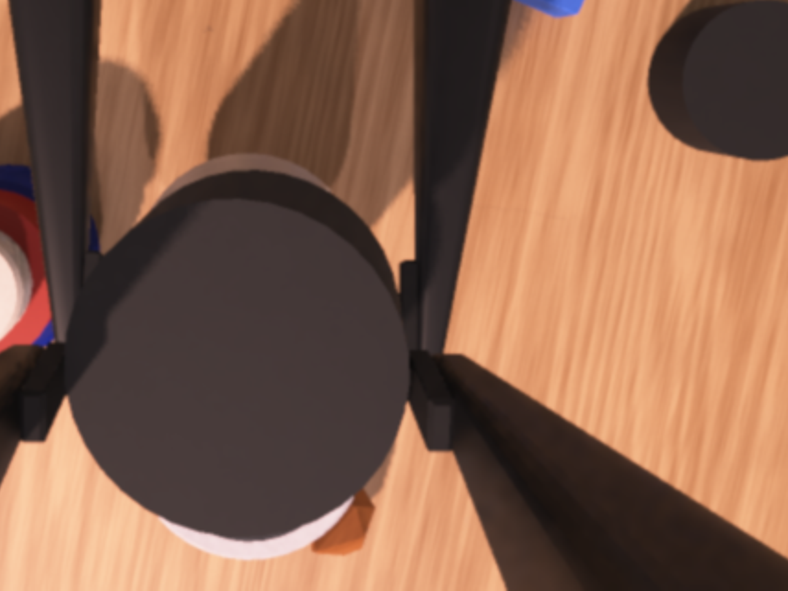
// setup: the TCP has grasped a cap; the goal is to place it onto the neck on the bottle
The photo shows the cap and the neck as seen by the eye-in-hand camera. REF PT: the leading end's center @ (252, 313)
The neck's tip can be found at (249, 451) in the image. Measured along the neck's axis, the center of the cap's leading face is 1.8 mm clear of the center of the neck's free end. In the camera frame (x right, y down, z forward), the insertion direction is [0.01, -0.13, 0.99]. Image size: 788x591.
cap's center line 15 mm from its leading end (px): (240, 349)
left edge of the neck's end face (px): (137, 452)
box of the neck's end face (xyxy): [138, 343, 360, 556]
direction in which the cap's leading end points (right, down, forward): [0.10, -0.11, 0.99]
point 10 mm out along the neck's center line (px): (249, 485)
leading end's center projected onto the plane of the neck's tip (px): (252, 309)
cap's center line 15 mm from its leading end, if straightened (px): (253, 352)

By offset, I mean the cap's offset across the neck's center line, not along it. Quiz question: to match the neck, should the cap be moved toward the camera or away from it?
Away from it

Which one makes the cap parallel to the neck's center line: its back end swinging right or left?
right

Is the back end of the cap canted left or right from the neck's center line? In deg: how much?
5° left

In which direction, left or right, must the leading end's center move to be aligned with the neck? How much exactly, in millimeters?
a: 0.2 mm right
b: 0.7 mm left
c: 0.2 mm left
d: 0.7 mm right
b

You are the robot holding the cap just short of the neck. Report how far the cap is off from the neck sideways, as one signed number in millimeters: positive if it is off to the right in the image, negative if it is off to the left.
+0.7 mm
